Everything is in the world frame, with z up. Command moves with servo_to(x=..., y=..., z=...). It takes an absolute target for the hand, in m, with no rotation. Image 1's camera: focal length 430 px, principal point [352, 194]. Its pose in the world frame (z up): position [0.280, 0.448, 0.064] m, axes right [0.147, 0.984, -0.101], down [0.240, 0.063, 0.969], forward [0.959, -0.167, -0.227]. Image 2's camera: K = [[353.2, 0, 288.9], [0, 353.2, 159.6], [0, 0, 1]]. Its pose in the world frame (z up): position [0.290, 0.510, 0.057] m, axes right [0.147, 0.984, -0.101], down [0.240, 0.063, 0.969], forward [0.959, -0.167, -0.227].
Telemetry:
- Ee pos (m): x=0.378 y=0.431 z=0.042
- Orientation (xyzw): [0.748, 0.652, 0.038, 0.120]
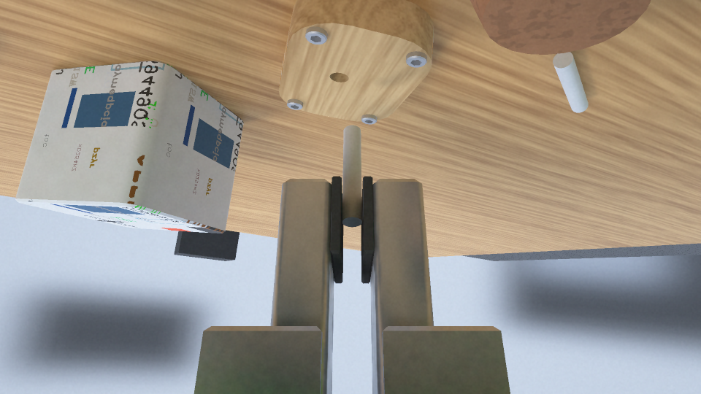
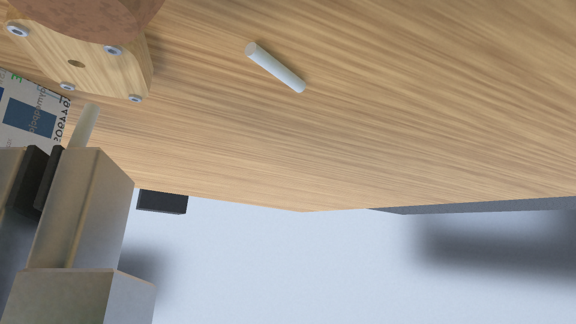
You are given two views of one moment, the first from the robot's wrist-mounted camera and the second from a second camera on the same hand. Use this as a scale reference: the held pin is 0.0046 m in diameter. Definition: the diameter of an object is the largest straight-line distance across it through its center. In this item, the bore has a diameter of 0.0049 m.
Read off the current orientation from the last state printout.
[0.748, 0.652, 0.038, 0.120]
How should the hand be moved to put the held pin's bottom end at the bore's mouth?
servo_to(x=0.371, y=0.427, z=0.030)
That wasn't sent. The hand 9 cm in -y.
servo_to(x=0.378, y=0.341, z=0.042)
